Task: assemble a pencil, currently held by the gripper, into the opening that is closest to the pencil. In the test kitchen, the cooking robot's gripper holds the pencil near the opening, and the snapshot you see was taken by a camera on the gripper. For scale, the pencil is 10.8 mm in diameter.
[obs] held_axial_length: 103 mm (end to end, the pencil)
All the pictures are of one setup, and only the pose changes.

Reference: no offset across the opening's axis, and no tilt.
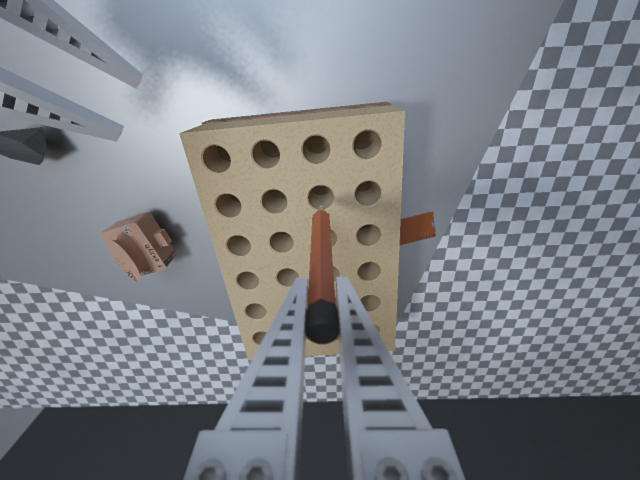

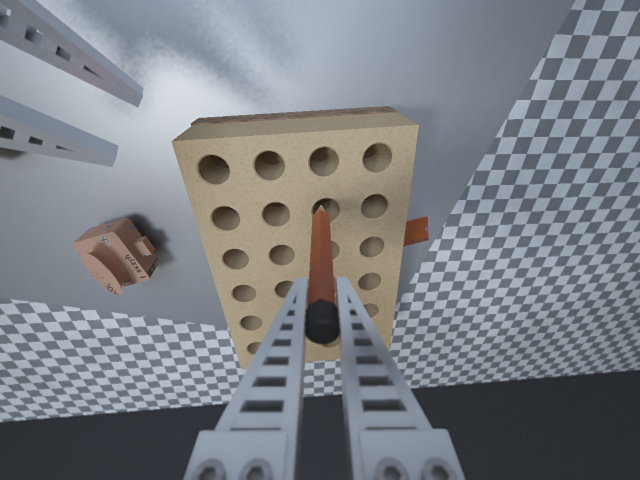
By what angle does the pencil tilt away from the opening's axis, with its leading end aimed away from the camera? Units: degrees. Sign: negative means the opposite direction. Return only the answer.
5

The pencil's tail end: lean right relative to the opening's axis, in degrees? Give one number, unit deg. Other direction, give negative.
-4

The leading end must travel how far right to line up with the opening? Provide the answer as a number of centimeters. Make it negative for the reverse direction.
0.2
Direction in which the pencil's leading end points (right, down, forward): [0.00, -0.48, 0.88]
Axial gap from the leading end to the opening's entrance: 0.0 cm
